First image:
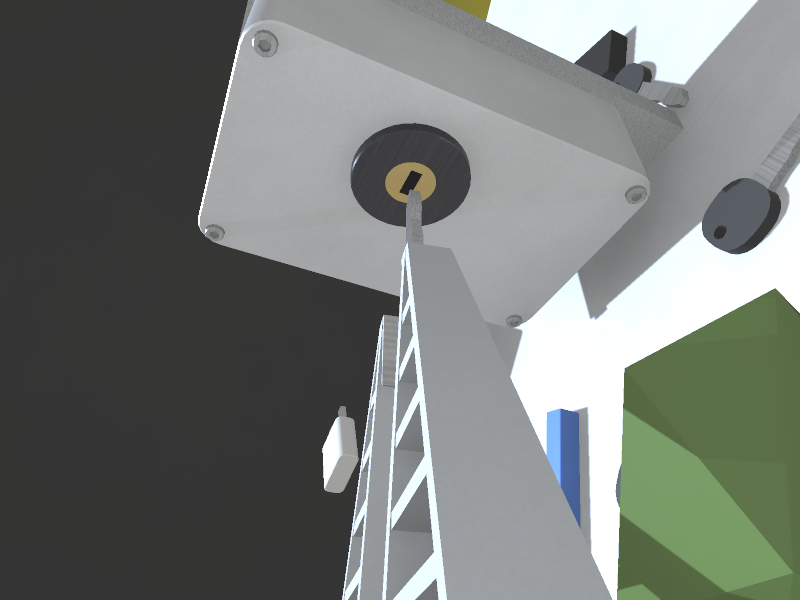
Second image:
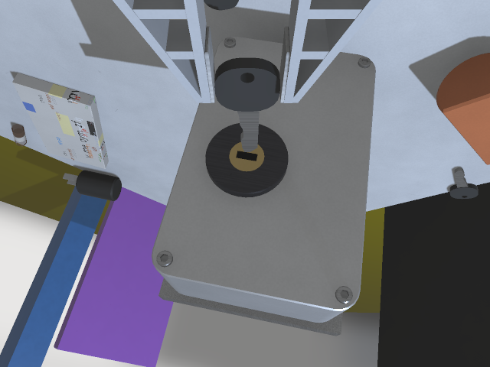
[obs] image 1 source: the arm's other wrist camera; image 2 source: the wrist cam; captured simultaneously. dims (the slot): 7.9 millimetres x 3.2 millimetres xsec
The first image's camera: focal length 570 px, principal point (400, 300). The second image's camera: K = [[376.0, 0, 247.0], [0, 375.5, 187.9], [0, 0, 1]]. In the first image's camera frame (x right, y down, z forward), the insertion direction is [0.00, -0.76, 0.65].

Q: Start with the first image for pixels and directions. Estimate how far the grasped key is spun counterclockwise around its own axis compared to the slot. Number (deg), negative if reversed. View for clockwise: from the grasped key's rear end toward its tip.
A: +11

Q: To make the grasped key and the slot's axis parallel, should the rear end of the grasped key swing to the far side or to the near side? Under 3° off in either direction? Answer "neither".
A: neither

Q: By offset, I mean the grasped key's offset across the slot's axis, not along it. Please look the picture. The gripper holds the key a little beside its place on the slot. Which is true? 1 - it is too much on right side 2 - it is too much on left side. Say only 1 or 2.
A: 1

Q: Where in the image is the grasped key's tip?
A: (414, 193)

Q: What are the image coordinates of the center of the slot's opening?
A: (410, 183)

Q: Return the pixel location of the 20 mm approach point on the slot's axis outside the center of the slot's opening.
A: (411, 235)

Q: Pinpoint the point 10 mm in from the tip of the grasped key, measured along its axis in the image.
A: (414, 219)

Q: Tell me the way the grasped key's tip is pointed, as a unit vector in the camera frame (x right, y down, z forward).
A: [0.00, -0.76, 0.65]

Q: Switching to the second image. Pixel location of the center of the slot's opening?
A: (246, 156)

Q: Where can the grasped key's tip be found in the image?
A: (247, 148)

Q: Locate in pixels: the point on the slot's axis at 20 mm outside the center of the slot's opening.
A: (246, 125)

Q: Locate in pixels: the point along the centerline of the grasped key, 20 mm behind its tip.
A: (247, 116)

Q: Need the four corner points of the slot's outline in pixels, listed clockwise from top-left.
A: (237, 150), (257, 154), (256, 161), (235, 157)

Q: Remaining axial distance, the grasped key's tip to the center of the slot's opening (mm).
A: 4 mm

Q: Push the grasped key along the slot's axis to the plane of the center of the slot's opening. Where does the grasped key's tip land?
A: (247, 153)

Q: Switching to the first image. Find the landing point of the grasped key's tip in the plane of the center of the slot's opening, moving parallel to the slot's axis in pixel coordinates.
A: (413, 184)
